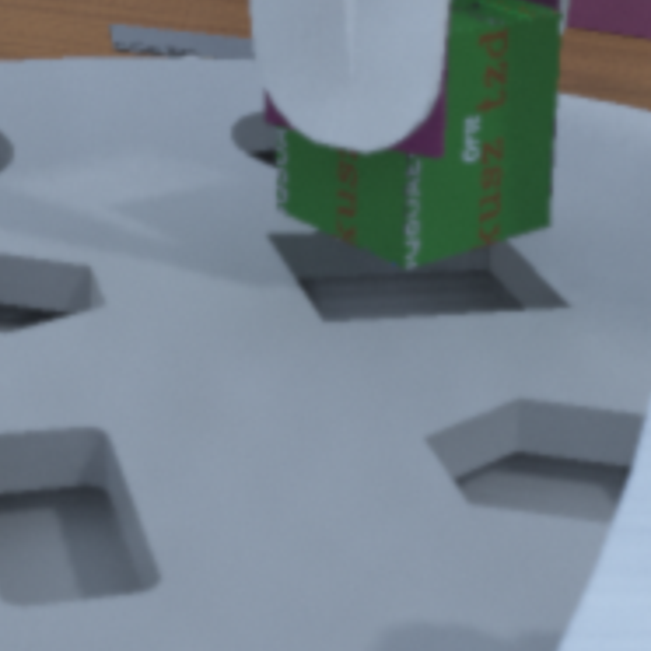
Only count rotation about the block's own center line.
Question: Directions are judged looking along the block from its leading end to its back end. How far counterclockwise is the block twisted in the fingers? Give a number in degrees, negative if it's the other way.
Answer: 20
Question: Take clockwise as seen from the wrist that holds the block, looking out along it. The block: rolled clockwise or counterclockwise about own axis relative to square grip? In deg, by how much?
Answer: clockwise, 20°
